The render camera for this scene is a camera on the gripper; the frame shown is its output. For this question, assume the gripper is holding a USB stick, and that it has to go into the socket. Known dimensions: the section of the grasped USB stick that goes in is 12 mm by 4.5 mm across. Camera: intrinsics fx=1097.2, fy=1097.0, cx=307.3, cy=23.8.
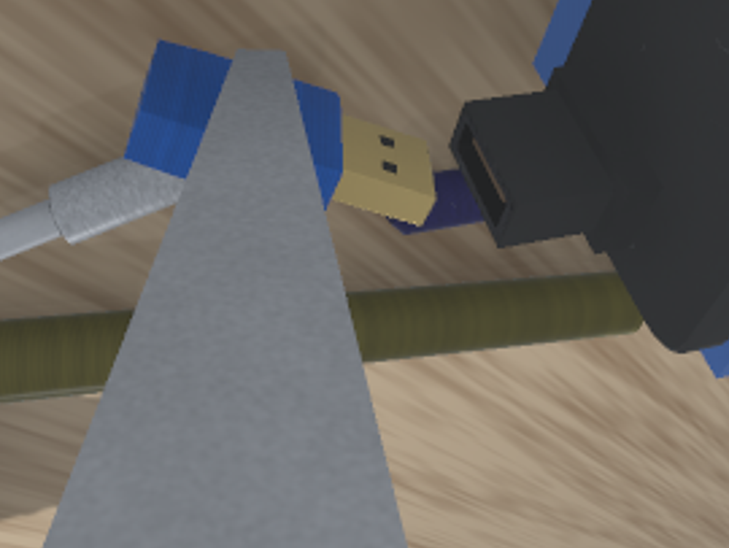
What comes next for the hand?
Swing the USB stick's rear end 24.6° toward the bottom of the picture and 3.7° to the near side, pivoting on its tip. Roll it 14.0° clockwise, as seen from its rear end. Then guide it straight in.

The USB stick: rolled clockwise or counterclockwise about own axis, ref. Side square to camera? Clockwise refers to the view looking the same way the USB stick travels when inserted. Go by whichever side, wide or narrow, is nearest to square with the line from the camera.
Clockwise

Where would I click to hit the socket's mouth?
(481, 173)

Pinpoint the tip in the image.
(425, 182)

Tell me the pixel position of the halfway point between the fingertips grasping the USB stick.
(259, 114)

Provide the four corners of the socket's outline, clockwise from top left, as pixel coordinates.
(466, 120), (507, 202), (496, 229), (456, 147)

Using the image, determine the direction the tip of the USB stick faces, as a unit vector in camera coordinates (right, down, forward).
[0.94, 0.30, 0.15]

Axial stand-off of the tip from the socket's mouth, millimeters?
7.4 mm

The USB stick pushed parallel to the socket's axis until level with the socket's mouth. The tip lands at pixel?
(480, 173)

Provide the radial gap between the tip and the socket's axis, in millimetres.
0.1 mm
